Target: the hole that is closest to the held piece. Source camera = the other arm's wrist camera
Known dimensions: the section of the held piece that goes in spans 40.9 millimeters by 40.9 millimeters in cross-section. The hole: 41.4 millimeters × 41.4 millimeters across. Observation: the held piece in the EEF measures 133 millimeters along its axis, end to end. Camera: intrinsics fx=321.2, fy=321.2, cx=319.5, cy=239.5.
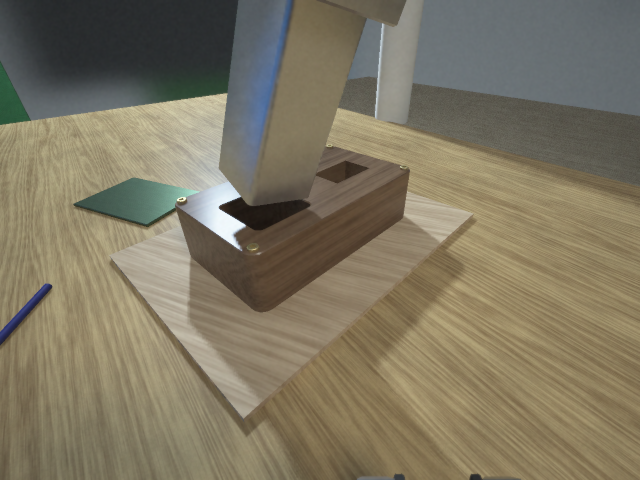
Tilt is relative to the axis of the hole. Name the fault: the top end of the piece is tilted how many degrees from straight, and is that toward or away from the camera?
8 degrees toward the camera
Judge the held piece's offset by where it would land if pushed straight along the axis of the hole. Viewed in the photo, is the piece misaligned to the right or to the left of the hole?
Right
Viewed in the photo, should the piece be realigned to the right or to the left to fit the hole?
Left
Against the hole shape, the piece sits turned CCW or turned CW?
CW
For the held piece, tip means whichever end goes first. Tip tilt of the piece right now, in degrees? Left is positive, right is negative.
+17°
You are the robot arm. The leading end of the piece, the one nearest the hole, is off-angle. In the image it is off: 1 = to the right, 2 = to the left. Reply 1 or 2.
2
